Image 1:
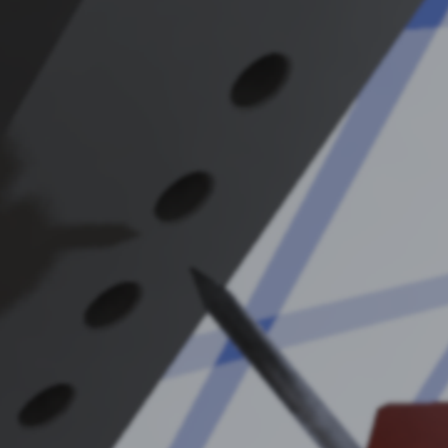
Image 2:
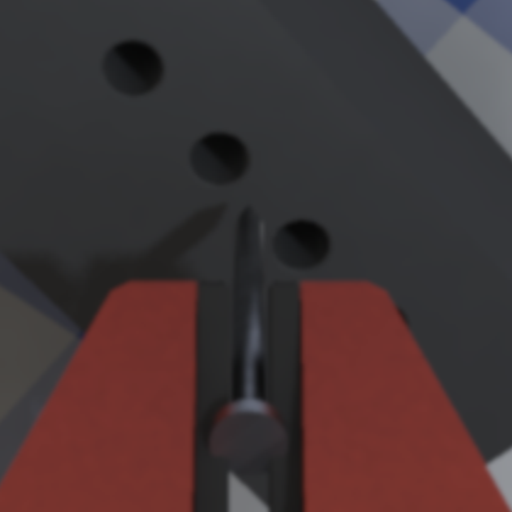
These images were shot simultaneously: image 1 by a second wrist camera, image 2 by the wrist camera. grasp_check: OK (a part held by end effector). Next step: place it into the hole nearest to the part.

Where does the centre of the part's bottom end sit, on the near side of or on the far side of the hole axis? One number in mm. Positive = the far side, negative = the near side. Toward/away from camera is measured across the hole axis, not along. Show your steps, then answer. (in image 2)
Image 2: leading end at (248, 206), hole at (219, 160)
Image 1: leading end at (191, 268), hole at (184, 198)
Let g be the gap along the axis, d the offset away from image 2's camera, and s the offset to the right in image 2
s ≈ 2.0 mm
In image 2 it looks 2.9 mm out along the axis: 0.44 g + 0.9 d - 0.02 s = 2.9
In image 1 it looks 3.2 mm out along the axis: 0.86 g - 0.1 d + 0.5 s = 3.2
Solving: g = 2.8 mm, d = 1.9 mm
So: +1.9
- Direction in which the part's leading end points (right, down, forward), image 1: [-0.61, -0.70, 0.36]
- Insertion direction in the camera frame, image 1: [-0.61, -0.70, 0.36]
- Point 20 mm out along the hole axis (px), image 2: (213, 319)
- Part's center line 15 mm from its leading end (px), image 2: (248, 328)
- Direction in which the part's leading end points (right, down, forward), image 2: [0.00, -0.47, 0.88]
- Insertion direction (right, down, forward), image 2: [0.00, -0.47, 0.88]
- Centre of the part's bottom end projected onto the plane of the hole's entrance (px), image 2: (248, 186)
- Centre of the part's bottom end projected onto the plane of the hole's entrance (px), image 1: (163, 234)
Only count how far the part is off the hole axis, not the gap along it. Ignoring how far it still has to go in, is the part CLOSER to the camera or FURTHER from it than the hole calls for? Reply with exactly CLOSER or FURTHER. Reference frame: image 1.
FURTHER
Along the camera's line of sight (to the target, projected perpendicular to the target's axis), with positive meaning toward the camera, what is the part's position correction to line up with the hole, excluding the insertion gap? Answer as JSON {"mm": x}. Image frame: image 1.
{"mm": 1.6}
